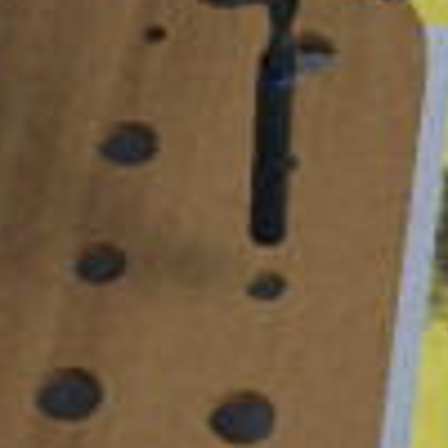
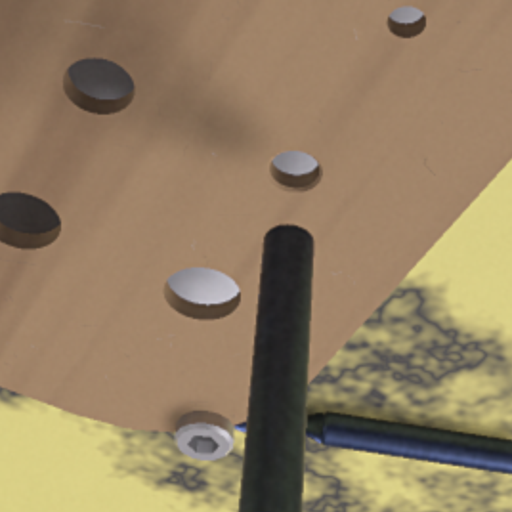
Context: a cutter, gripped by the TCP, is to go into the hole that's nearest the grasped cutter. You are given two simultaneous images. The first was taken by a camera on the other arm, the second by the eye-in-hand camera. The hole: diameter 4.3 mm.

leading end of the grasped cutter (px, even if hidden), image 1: x=266, y=235
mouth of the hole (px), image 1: x=264, y=284
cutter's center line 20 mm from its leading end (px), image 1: x=274, y=105
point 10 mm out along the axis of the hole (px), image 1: x=268, y=222
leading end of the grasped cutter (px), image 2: x=289, y=238
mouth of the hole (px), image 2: x=294, y=171
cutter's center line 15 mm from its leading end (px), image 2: x=278, y=397
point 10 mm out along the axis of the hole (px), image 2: x=288, y=259
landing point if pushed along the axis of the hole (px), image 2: x=293, y=171
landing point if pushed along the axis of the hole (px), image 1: x=264, y=283
